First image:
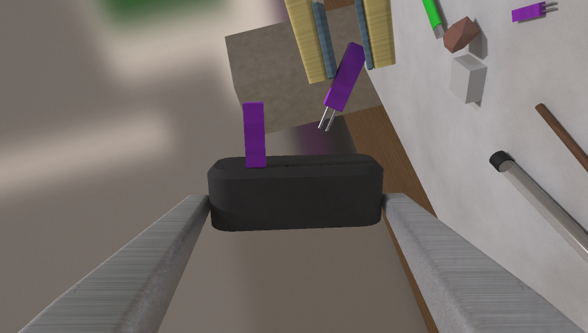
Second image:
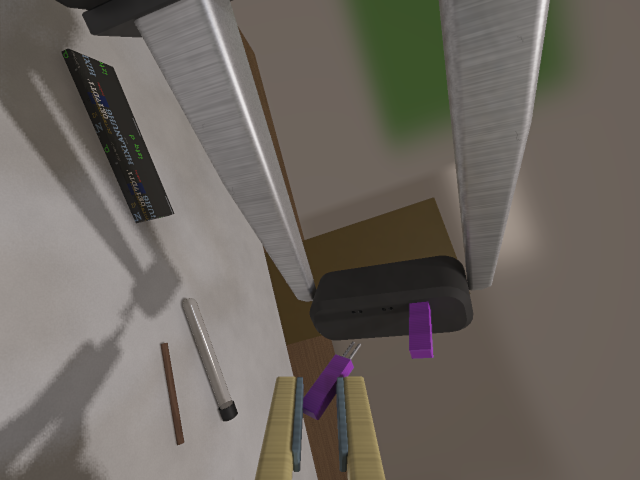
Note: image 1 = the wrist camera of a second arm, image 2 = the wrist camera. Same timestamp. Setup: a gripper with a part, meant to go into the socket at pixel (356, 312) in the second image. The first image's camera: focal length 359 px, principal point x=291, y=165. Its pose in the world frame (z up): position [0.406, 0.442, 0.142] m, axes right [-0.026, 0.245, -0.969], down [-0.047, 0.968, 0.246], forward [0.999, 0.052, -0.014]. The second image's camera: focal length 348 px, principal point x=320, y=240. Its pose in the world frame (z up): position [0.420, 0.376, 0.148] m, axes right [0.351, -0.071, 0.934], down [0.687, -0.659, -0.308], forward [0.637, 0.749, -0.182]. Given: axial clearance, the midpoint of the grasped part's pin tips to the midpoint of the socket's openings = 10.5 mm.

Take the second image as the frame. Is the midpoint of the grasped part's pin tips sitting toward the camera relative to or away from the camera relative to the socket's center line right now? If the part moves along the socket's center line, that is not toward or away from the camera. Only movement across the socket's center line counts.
away
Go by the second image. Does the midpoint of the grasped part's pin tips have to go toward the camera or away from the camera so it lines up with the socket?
toward
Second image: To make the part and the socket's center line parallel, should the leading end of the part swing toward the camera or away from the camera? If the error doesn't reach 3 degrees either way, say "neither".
away
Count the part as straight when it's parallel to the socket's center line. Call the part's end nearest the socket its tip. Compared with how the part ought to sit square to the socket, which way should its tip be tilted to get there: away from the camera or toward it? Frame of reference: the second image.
Away from the camera
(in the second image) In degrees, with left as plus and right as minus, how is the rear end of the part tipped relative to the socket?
+22°
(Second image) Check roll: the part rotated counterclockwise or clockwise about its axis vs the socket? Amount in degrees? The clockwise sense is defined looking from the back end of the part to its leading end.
Hard to tell from this view: somewhere between 24 degrees clockwise and 9 degrees counterclockwise. A closer look or another angle would help.
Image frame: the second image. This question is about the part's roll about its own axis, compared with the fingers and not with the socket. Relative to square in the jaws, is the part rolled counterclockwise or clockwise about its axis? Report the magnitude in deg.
Unclear from this view: somewhere between 3 degrees clockwise and 29 degrees counterclockwise. I'd look again from closer, or from another side.
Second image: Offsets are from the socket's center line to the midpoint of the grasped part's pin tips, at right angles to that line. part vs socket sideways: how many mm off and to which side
1.7 mm, right
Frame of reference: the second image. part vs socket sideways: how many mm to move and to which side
1.7 mm, left
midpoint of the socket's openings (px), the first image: x=324, y=164
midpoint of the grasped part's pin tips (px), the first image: x=323, y=129
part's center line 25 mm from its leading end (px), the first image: x=356, y=53
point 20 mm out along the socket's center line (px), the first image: x=325, y=100
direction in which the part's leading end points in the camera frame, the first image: [-0.37, 0.89, 0.27]
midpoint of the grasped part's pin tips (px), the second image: x=356, y=343
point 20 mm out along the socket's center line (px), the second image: x=348, y=358
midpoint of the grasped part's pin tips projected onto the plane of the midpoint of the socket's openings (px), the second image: x=360, y=320
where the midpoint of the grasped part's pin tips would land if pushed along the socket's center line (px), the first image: x=322, y=161
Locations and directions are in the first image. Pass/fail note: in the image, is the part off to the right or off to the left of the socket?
Off to the left
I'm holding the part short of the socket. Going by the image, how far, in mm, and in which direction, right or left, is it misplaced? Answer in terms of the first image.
0.6 mm, left
